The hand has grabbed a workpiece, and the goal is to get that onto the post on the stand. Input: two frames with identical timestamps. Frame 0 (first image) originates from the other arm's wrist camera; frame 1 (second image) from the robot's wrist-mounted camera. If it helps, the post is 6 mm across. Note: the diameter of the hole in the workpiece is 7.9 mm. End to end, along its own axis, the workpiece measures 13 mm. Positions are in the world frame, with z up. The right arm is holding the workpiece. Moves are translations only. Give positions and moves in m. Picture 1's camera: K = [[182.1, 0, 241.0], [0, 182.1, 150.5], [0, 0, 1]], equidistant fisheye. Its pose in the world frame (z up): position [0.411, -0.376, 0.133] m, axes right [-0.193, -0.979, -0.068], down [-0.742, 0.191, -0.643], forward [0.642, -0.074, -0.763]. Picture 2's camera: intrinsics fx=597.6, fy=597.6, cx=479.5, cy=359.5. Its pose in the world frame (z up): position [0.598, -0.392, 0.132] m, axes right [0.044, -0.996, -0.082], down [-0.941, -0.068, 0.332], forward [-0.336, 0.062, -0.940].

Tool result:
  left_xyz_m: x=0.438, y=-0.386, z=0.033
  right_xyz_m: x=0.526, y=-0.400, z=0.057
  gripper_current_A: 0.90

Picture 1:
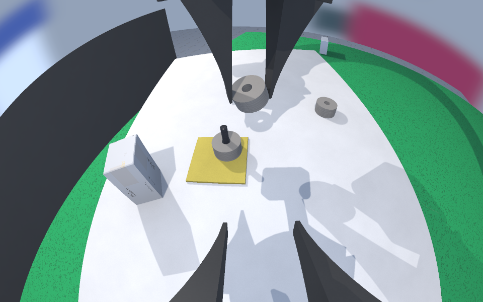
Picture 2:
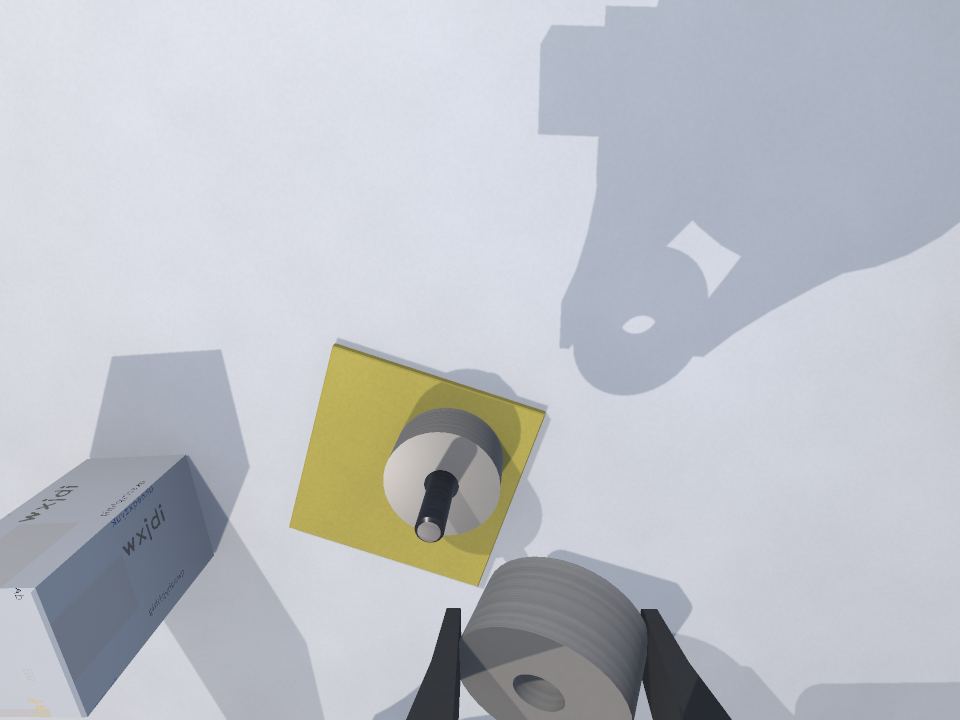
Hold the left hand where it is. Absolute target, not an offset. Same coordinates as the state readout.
x=0.438, y=-0.386, z=0.033
